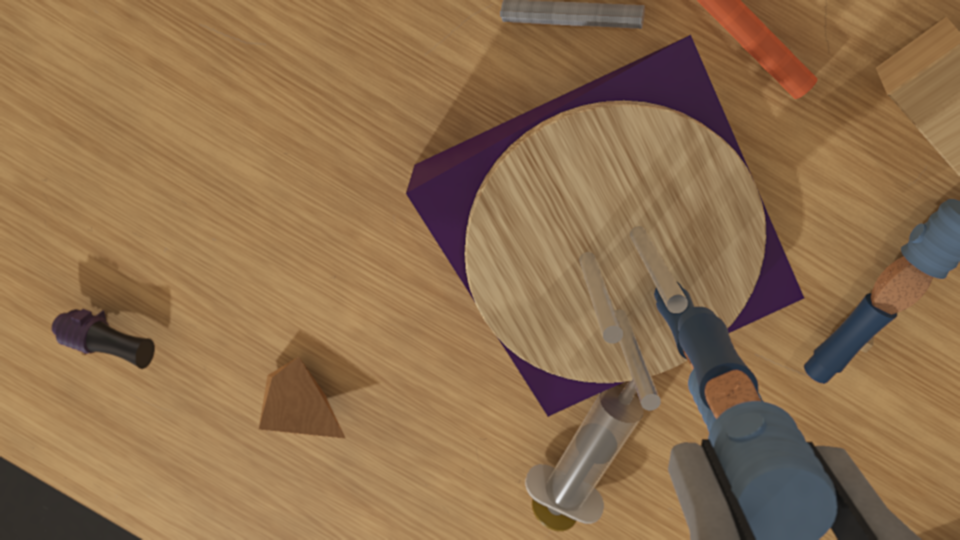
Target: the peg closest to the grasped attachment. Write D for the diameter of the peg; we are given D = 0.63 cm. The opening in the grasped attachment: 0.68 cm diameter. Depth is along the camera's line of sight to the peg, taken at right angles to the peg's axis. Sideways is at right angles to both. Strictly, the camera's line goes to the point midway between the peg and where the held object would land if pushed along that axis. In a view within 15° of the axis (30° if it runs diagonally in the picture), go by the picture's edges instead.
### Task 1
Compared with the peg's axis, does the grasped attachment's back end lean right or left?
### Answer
left
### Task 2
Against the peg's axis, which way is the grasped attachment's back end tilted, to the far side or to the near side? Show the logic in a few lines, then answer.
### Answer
If it were straight, the grasped attachment would be seen about 32° from end-on
It's seen about 23° from end-on
Its back end leans 32 - 23 = 9° to the near side, so its leading end points to the far side
Answer: near side
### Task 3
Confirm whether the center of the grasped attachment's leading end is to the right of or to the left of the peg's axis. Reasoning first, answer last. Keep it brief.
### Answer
Leading end at [697, 324], peg at [677, 303]
Gap along the axis ≈ 12.3 mm
Pushed straight on, it lands at [686, 305]
Its miss has a component of 7.7 px right
Scale that way ≈ 3.38 px/mm
Offset = 7.7 / 3.38 = 2.3 mm
Answer: right
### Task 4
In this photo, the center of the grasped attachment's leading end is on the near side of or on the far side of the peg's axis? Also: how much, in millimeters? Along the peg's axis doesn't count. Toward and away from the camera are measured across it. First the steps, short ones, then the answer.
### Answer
Leading end at [697, 324], peg at [677, 303]
Gap along the axis ≈ 12.3 mm
Pushed straight on, it lands at [686, 305]
Its miss has a component of 5.8 px to the far side
Scale that way ≈ 2.9 px/mm
Offset = 5.8 / 2.9 = 2.0 mm
Answer: far side, 2.0 mm
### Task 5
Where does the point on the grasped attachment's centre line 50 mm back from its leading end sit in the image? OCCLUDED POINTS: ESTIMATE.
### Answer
[737, 407]
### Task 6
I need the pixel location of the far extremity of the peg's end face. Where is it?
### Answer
[681, 311]
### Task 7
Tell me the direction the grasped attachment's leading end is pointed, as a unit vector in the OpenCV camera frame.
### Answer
[0.11, -0.29, 0.95]
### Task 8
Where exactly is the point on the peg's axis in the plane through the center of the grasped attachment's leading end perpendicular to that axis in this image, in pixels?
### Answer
[687, 322]
